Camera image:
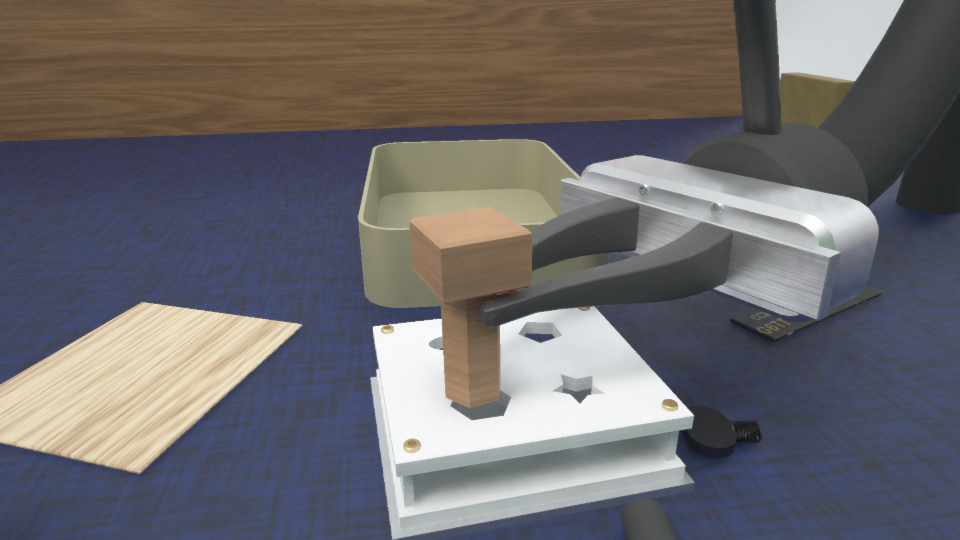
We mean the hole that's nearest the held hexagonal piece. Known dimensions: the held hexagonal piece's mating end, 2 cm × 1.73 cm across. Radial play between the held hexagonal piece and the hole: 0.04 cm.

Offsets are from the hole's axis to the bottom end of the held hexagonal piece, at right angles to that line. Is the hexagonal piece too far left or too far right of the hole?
left
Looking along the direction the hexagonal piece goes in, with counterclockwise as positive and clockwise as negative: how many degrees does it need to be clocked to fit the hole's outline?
-10°
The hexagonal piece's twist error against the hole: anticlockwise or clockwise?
The twist error is anticlockwise.
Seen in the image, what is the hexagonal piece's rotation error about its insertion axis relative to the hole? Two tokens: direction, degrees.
anticlockwise 10
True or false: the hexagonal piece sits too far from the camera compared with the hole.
True
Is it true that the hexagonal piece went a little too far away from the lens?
Yes
